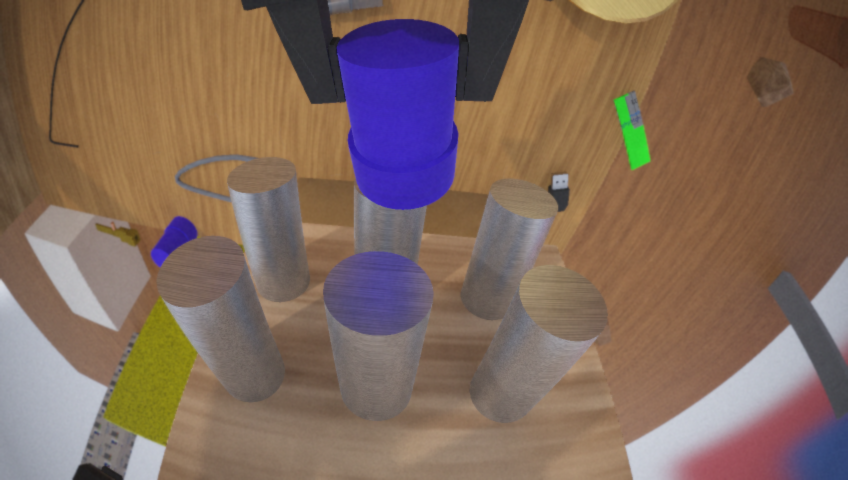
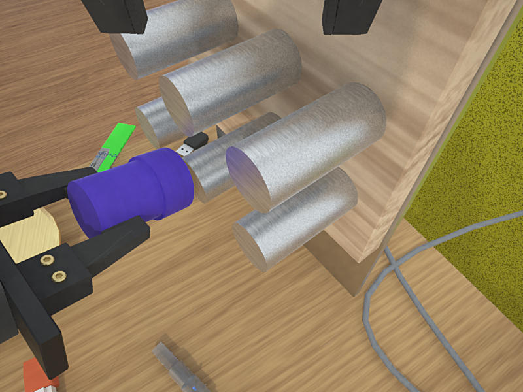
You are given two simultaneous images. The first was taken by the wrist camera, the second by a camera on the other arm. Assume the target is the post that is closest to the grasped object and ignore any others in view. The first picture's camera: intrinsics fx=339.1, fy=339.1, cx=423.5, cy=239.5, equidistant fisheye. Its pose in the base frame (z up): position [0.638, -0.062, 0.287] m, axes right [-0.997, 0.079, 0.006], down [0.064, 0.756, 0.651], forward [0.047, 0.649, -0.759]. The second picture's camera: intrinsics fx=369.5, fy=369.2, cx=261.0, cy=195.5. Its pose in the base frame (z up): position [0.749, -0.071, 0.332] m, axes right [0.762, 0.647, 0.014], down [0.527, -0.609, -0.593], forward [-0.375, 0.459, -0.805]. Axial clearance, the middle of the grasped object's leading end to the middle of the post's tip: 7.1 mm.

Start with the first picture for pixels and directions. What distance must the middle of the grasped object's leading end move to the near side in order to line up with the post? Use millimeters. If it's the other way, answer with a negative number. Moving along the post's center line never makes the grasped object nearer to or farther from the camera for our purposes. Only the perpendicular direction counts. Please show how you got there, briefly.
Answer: The first picture: leading end at [405, 170], post at [391, 182]
The second picture: leading end at [174, 178], post at [192, 181]
Let g be the gap along the axis, d the offset away from the first picture's camera, and s the offset to the right in the first picture
s ≈ 3.8 mm
In the first picture it looks 3.9 mm out along the axis: 0.86 g + 0.52 d - 0.01 s = 3.9
In the second picture it looks -5.5 mm across the axis (down is positive): 0.62 d - 0.79 s = -5.5
Solving: g = 7.0 mm, d = -4.0 mm
Final answer: -4.0

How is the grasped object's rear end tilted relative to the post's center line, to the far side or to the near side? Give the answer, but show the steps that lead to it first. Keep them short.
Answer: If it were straight, the grasped object would be seen about 61° from end-on
It's seen about 43° from end-on
Its rear end leans 61 - 43 = 18° to the near side, so its leading end points to the far side
Final answer: Near side

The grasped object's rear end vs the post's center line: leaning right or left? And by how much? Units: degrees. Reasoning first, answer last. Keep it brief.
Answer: Leading end at [405, 170]
30 mm back along its center line: [400, 88]
If it were straight, that would be at [415, 74]
The difference has a component of 14.0 px left
At about 3.94 px/mm, that's 14.0 / 3.94 = 3.6 mm
Its rear end leans asin(3.6 / 30) = 7° that way, so its leading end points right
Final answer: Left, 7 degrees
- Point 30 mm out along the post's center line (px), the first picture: [399, 93]
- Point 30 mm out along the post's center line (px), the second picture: [135, 212]
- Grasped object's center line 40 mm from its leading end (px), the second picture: [92, 210]
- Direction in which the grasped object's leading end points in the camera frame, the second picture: [0.67, -0.35, 0.66]
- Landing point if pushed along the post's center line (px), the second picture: [186, 171]
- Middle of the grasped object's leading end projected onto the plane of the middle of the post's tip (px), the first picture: [403, 190]

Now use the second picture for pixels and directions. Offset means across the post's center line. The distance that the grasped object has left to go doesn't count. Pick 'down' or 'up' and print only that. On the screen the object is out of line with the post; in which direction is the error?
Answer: up

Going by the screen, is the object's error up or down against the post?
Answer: The error is up on the screen.
